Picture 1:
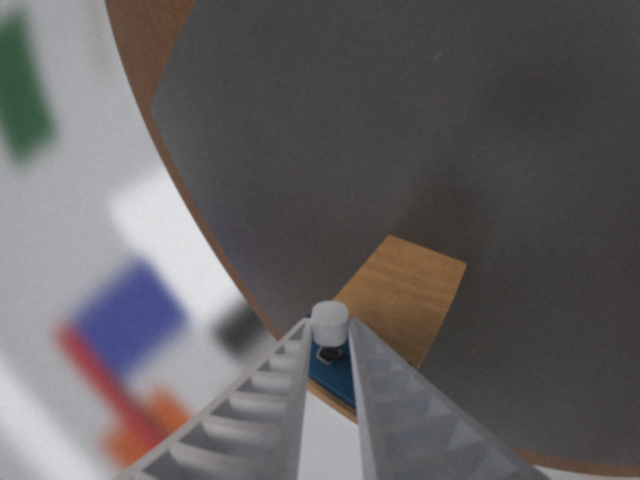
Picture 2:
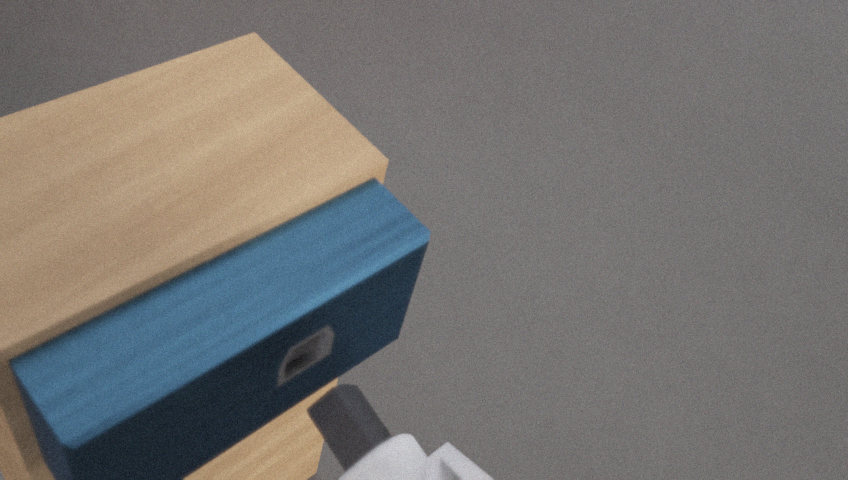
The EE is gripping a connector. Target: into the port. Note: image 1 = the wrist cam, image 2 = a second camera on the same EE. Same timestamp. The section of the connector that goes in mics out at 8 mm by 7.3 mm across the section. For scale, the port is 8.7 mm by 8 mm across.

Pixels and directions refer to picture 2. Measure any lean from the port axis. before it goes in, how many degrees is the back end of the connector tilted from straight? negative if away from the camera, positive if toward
-2°

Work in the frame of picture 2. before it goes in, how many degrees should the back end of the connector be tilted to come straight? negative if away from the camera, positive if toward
+2°

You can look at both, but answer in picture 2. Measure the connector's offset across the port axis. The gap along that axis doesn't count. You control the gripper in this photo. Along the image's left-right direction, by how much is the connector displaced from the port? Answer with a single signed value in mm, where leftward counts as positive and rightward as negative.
+2 mm

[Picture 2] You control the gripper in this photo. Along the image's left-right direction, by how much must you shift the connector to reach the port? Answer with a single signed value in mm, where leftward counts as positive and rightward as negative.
-2 mm

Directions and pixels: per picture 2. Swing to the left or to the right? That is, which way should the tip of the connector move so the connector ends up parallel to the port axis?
left

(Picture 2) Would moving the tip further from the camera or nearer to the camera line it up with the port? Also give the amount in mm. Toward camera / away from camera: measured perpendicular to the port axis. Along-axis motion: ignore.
1 mm nearer

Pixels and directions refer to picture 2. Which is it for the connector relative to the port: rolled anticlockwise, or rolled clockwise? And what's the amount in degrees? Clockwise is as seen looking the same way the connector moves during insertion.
39° anticlockwise

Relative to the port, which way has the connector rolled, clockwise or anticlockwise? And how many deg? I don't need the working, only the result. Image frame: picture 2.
39° anticlockwise
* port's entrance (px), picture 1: (328, 353)
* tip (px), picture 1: (330, 346)
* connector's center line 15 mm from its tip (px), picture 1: (330, 331)
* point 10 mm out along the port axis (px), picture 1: (325, 345)
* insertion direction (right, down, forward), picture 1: [0.15, 0.76, 0.64]
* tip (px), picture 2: (328, 398)
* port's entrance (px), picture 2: (306, 353)
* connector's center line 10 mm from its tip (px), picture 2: (363, 450)
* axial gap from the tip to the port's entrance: 8 mm
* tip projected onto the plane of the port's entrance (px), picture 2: (298, 362)
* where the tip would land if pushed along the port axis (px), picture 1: (332, 353)

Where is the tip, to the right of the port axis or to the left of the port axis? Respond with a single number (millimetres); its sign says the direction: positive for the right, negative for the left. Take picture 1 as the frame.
2

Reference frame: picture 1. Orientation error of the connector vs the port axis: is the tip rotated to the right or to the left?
left

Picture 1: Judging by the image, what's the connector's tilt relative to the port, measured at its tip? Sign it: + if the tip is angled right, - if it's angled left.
-7°

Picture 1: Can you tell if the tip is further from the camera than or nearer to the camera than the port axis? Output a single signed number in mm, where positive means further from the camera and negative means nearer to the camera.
-1
